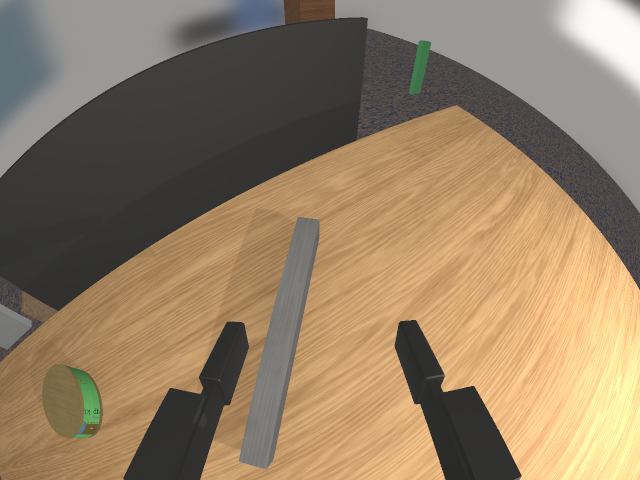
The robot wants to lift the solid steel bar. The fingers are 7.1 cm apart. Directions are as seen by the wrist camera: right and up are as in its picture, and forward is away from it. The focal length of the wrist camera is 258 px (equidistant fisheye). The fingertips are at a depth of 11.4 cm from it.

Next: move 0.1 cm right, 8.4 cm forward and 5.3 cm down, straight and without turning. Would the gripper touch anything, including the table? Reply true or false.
true
